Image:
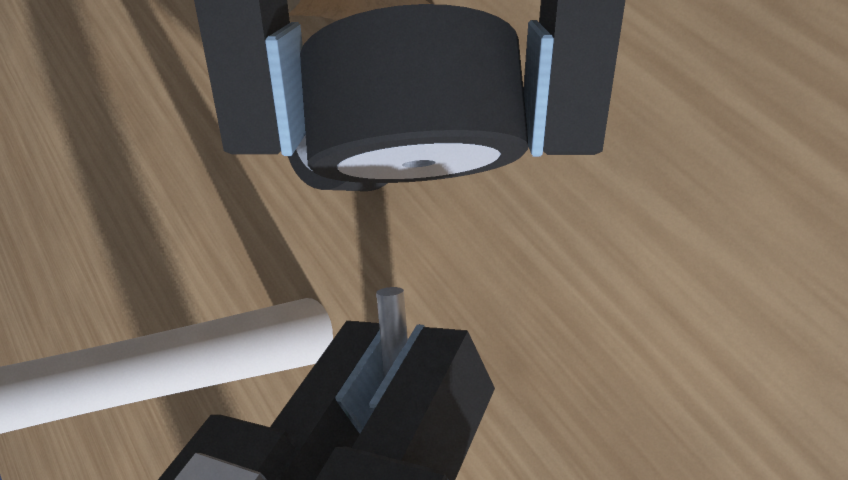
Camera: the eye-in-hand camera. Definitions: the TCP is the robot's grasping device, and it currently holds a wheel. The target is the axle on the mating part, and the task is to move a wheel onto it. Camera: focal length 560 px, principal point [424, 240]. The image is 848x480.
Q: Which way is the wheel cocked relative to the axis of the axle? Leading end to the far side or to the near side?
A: Near side
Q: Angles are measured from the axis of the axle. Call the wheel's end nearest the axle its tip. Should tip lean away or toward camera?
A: away
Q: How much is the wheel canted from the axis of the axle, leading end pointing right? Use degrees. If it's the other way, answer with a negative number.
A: 0
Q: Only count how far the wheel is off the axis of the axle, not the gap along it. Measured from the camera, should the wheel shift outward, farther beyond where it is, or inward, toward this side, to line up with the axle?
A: Inward
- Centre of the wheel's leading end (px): [418, 163]
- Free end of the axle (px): [390, 291]
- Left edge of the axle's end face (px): [376, 292]
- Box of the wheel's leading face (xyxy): [307, 135, 528, 183]
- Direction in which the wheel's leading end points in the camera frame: [0.08, 0.99, -0.06]
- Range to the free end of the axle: 10.8 cm
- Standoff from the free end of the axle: 23.4 mm
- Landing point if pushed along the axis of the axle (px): [427, 281]
